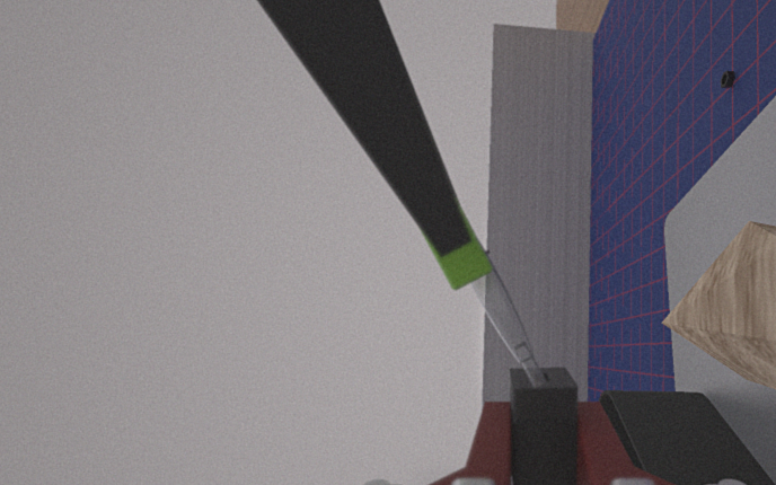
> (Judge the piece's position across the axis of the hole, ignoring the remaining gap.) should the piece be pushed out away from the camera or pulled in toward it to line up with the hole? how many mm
pushed out away from the camera, 13 mm

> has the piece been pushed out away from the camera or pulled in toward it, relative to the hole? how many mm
pulled in toward the camera, 13 mm

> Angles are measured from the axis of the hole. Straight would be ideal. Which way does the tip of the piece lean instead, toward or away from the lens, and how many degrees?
Toward the lens, 18°

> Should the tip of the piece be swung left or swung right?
It should be swung left.

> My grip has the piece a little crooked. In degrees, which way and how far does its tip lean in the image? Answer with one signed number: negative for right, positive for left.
-28°
